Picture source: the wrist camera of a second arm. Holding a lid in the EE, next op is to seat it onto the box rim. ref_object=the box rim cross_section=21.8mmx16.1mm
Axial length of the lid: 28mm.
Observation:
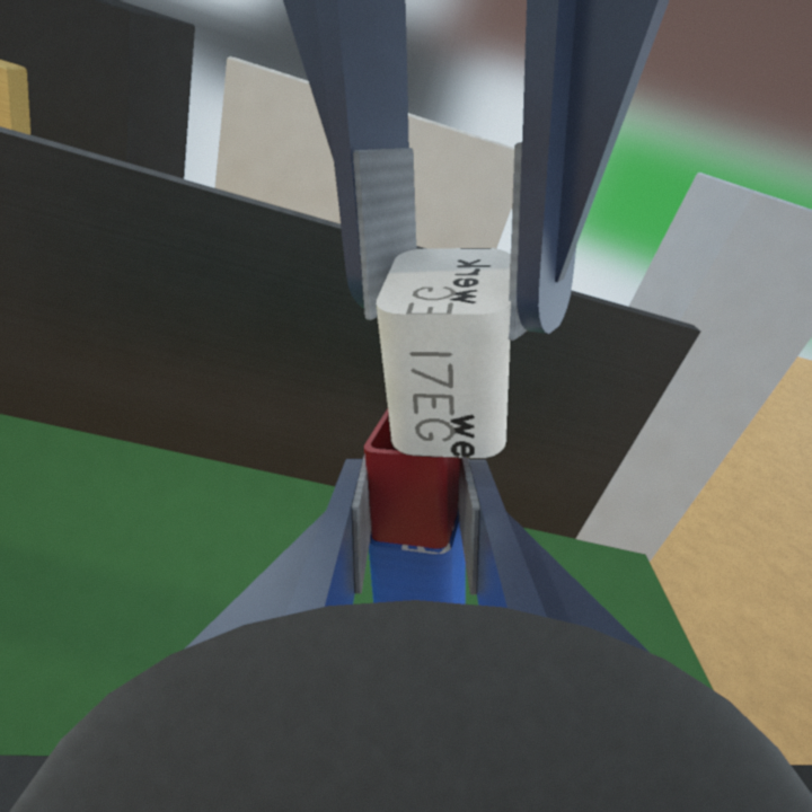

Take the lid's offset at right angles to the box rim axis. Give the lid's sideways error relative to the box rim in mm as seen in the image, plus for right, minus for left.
+7.3 mm
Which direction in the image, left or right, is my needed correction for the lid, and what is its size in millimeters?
Left, 7.3 mm
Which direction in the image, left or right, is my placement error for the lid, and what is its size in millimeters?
Right, 7.3 mm
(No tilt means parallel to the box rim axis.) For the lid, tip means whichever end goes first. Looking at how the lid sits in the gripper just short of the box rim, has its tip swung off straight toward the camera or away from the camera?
Its tip has swung 11° away from the camera.
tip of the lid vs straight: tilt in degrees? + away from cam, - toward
+11°
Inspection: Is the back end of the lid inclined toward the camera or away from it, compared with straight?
The back end is inclined 11° toward the camera.
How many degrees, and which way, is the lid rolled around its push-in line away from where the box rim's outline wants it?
4° counterclockwise.
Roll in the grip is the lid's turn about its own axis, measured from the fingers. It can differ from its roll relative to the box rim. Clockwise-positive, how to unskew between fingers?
+23°
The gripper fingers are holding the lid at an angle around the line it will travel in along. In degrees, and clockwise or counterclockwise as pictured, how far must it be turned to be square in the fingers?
23 degrees, clockwise
